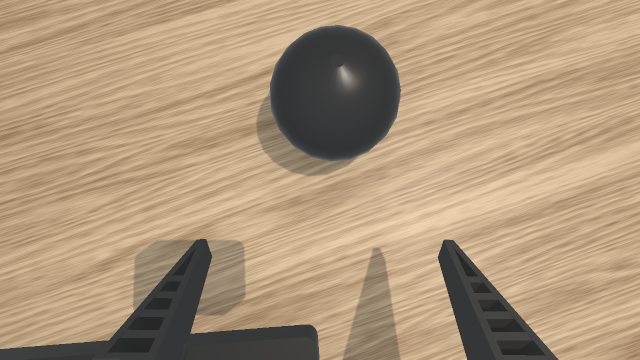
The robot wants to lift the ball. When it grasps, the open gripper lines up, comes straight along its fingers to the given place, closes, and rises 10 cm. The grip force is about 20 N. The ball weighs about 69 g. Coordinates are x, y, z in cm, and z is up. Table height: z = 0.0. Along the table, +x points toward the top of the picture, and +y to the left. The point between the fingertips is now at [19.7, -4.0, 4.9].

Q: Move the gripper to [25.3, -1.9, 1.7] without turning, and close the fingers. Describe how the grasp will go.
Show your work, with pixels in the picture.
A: Open fingertips: [197, 134] and [368, 134]
Their height above the table: 1.7 cm
Way in: a finger hits the ball at [374, 143].
Answer: A finger hits the ball on the way in.
